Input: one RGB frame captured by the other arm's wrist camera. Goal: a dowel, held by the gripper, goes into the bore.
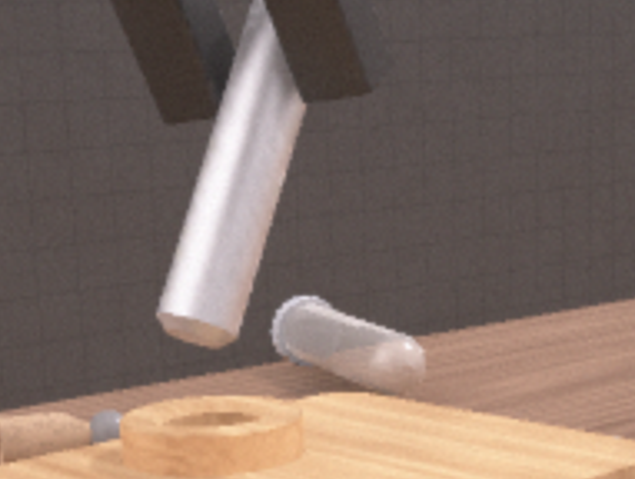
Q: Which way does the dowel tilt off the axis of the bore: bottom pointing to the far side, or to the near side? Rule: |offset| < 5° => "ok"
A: Near side
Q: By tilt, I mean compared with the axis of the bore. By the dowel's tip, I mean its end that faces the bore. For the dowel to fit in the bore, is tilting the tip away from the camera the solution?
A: Yes
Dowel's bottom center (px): (192, 338)
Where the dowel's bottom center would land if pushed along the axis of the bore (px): (194, 366)
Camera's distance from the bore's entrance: 21.2 cm
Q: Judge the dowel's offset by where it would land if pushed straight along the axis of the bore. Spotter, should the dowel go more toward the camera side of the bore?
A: Yes
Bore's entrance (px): (211, 413)
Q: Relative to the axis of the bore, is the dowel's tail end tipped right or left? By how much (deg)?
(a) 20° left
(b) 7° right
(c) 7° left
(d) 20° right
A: d
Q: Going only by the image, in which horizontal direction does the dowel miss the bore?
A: Leftward
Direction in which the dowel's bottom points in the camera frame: [-0.28, 0.95, -0.11]
